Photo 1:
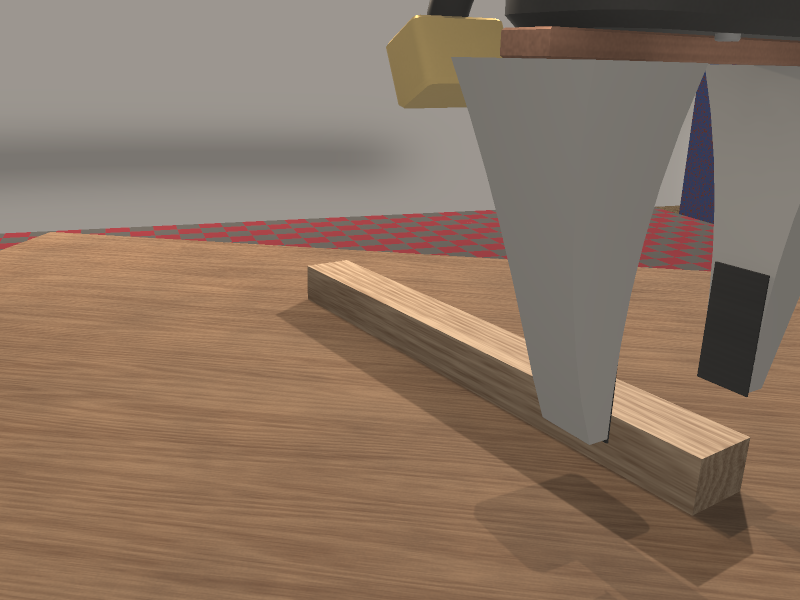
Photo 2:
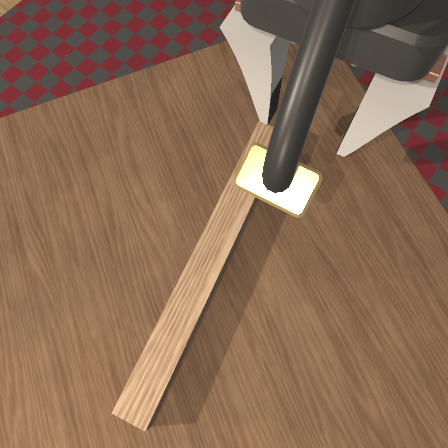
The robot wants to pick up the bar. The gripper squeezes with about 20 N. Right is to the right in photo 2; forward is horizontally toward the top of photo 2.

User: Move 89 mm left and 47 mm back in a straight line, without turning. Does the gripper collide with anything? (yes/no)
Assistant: no
